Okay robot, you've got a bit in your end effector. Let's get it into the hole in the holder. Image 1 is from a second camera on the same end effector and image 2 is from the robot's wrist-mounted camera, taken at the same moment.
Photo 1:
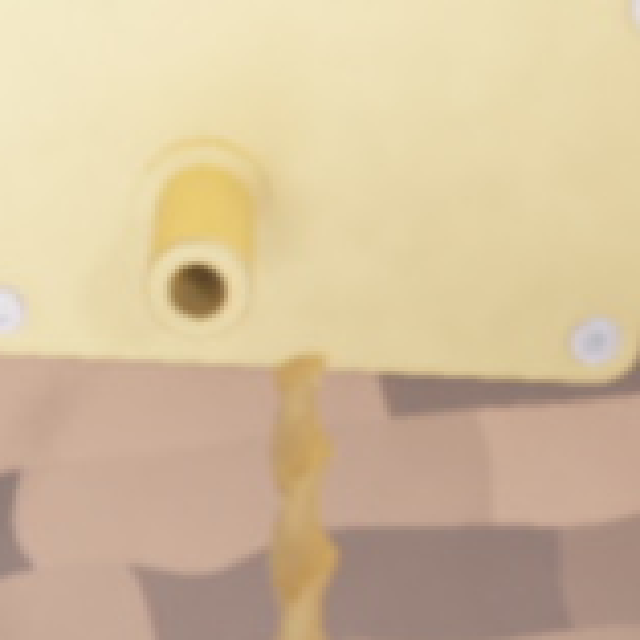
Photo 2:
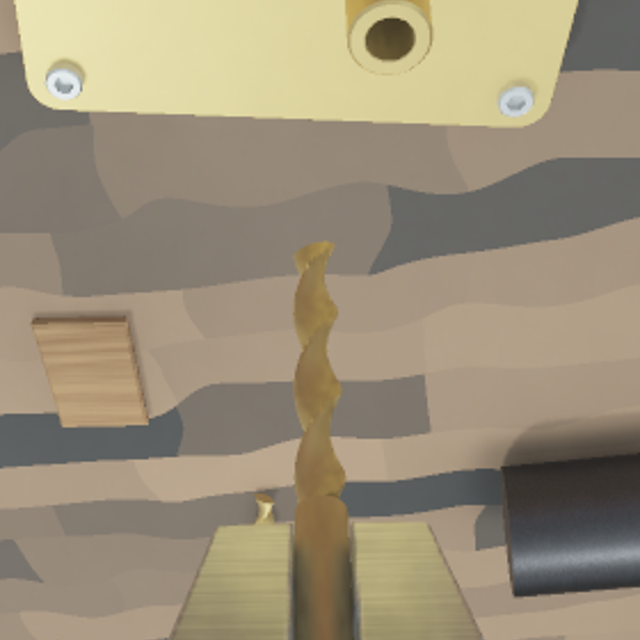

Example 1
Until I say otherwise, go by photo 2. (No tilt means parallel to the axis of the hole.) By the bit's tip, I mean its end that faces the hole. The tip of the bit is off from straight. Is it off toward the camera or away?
away

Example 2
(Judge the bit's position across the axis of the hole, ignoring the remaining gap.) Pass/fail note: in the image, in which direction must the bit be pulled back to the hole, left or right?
Right

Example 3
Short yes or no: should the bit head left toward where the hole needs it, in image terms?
No

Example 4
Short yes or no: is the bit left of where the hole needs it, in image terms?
Yes

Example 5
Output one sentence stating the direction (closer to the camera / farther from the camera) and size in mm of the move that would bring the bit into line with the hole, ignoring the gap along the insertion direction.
Move it 6.0 mm closer to the camera.

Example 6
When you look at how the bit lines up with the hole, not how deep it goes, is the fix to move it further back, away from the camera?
No

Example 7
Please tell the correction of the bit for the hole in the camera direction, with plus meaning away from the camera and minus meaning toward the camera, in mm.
-6.0 mm
